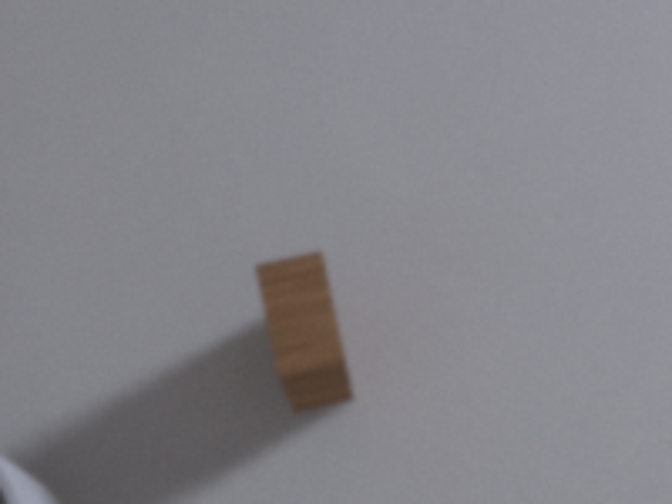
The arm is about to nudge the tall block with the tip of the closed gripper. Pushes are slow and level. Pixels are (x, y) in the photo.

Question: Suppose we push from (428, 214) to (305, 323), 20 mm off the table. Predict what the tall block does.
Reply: It slides, and turns counterclockwise by about 40° (seen from above).
